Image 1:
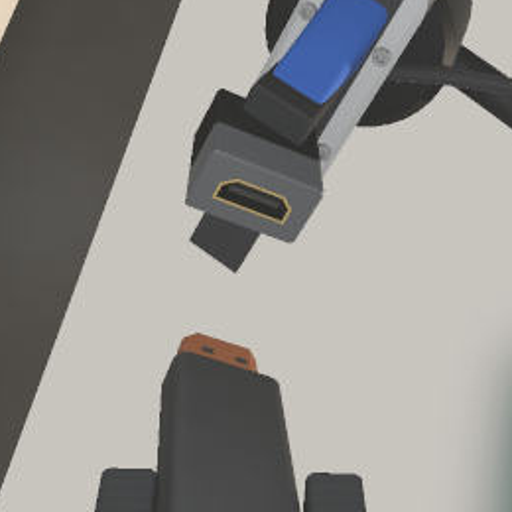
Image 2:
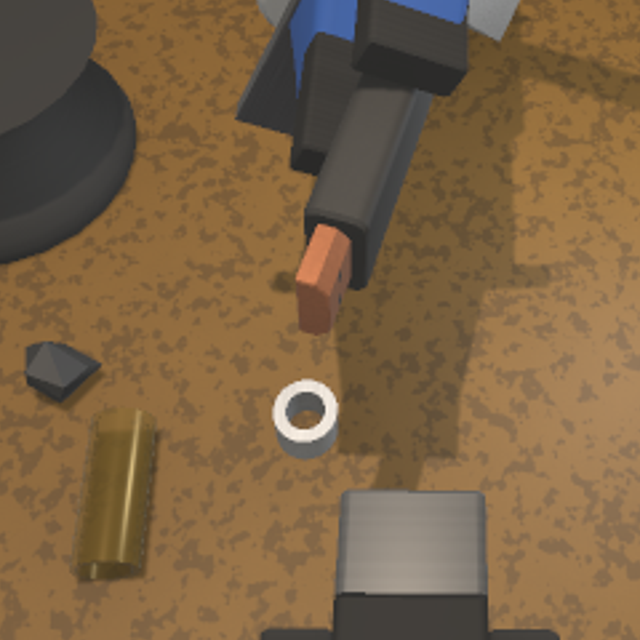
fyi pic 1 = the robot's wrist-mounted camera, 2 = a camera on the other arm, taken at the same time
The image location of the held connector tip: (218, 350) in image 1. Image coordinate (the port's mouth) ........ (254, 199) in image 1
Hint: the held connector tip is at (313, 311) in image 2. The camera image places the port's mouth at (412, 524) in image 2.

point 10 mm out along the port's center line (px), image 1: (253, 233)
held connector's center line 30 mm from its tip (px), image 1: (226, 488)
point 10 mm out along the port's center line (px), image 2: (414, 437)
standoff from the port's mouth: 26.5 mm
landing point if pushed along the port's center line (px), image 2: (293, 524)
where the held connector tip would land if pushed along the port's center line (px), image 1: (225, 245)
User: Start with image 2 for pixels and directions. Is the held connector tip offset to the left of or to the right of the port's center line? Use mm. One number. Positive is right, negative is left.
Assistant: -13.5
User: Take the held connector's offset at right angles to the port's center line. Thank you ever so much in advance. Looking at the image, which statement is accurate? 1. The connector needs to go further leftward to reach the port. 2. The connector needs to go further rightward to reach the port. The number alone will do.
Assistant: 2
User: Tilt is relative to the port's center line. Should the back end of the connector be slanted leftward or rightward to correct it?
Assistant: It should be slanted leftward.
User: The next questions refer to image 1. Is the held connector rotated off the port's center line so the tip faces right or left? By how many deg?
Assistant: left, 5 degrees
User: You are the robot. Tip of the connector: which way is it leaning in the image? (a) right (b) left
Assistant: b
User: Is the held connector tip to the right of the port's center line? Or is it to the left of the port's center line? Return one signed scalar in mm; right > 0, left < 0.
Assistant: -5.7
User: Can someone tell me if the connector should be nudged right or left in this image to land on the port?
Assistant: It should be nudged right.
